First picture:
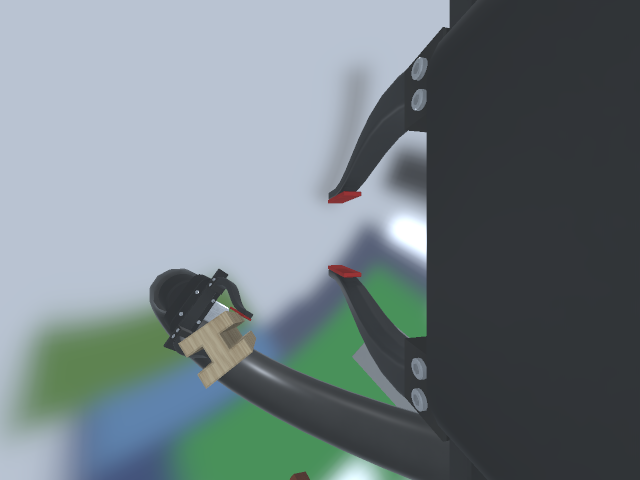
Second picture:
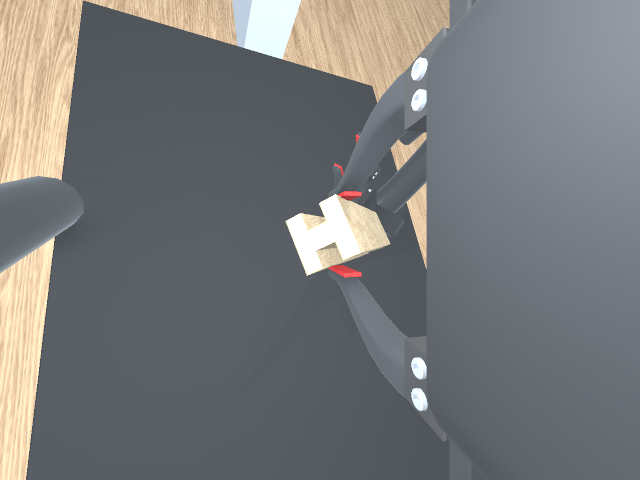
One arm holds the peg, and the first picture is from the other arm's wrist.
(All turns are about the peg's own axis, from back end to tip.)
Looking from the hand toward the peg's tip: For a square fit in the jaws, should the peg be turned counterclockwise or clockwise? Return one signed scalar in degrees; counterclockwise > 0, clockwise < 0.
-24
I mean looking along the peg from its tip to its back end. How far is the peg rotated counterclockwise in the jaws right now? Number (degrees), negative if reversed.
-24
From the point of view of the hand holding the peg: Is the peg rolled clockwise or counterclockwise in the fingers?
Counterclockwise
